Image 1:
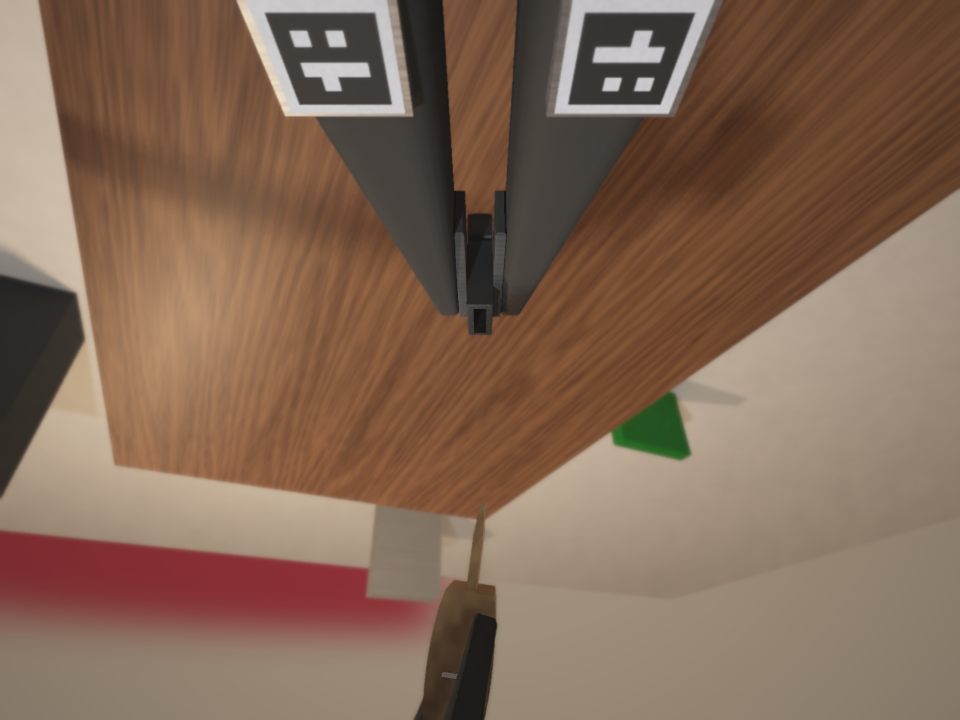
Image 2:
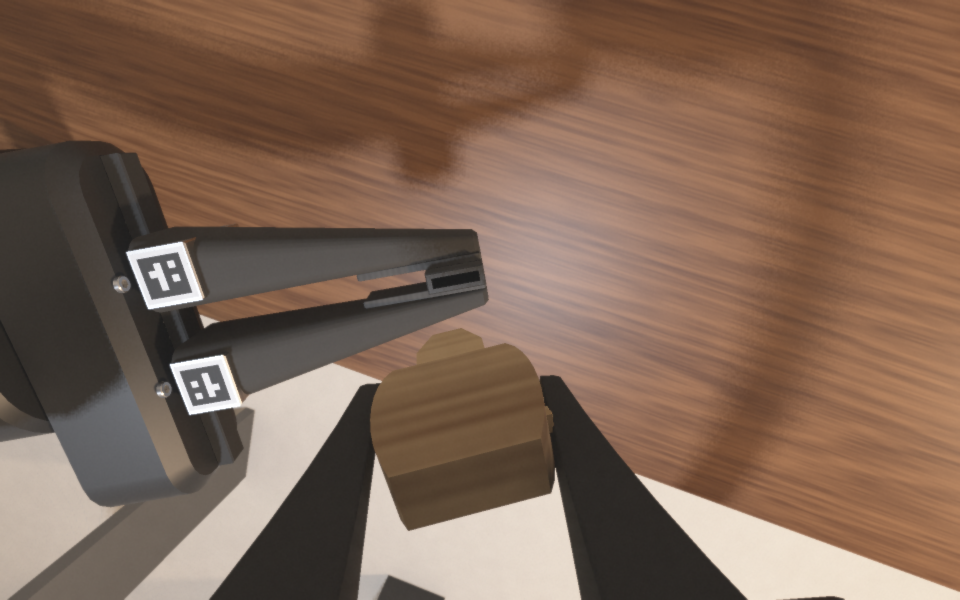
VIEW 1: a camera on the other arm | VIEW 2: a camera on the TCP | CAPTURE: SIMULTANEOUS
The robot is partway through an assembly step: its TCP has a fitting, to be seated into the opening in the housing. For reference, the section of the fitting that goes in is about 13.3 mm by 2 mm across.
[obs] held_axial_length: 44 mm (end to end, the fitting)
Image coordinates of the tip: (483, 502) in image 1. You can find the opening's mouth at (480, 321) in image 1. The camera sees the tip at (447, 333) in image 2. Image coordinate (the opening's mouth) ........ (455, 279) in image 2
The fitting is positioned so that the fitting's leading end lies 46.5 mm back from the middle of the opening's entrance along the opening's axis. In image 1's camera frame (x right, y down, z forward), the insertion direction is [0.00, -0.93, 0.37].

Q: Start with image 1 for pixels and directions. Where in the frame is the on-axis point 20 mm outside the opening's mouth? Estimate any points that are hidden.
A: (480, 393)

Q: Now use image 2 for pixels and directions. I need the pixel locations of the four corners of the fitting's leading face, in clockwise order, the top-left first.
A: (432, 334), (461, 327), (462, 331), (433, 338)

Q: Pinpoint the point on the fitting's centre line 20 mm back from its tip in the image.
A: (456, 386)

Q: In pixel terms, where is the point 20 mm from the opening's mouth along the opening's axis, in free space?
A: (455, 299)

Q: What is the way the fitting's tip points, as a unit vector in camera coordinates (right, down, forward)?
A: [-0.14, -0.40, 0.91]

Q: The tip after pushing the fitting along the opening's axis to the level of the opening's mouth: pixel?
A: (450, 278)

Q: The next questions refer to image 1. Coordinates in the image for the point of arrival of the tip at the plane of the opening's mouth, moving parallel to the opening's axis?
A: (483, 319)

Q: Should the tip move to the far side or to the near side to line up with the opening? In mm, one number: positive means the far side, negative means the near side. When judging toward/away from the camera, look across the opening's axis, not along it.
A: 1.3

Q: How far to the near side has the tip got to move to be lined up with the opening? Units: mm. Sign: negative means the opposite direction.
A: -1.3

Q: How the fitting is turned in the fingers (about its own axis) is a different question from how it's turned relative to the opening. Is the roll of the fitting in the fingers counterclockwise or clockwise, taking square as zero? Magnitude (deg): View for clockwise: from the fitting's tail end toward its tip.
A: Counterclockwise, 10 degrees

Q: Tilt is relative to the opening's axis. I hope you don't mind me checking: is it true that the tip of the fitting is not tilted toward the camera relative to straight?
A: No

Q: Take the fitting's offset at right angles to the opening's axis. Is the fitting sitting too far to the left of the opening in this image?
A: No

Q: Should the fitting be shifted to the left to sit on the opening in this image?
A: Yes
